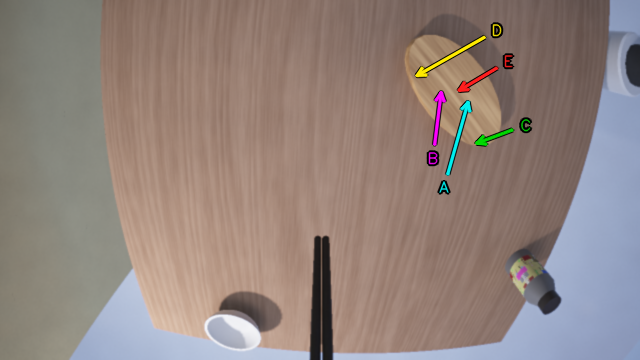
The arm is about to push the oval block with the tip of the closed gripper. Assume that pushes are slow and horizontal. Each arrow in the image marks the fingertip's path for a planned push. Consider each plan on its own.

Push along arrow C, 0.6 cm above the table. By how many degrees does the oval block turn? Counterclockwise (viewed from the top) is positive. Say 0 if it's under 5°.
-16

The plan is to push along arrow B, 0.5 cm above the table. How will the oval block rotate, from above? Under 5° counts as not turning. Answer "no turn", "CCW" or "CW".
CW
